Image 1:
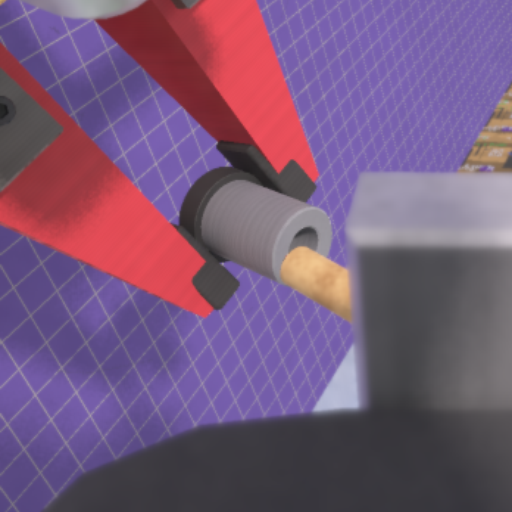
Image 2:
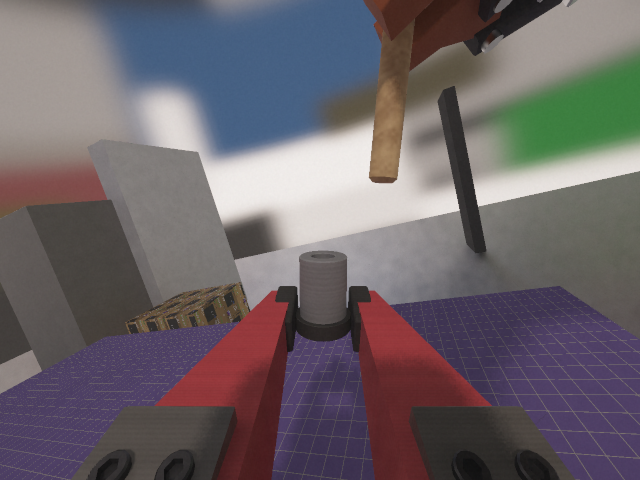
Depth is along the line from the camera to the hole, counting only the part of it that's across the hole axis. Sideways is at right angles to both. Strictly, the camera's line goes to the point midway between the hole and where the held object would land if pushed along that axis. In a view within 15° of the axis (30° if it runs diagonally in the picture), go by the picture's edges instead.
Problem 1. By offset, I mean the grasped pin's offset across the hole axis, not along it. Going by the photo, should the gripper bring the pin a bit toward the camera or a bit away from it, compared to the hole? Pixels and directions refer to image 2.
A bit away from the camera, 23.3 mm.
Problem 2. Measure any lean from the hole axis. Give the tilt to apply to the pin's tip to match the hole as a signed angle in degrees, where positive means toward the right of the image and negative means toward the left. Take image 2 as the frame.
+4°
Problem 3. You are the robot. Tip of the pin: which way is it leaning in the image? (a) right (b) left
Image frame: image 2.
b
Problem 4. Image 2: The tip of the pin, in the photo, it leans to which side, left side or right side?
left
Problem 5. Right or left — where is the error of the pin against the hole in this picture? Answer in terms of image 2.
Right
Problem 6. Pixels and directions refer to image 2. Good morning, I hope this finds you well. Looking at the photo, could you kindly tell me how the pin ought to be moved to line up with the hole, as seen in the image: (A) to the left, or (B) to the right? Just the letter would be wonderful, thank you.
A
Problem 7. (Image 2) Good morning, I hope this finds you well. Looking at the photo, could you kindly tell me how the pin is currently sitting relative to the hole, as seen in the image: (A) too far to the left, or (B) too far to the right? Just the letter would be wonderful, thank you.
B
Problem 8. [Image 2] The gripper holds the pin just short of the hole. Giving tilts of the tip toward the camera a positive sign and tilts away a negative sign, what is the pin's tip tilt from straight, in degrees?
+2°
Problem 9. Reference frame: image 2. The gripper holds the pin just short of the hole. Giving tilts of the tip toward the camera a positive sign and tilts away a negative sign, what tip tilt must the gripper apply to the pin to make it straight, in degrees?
-2°
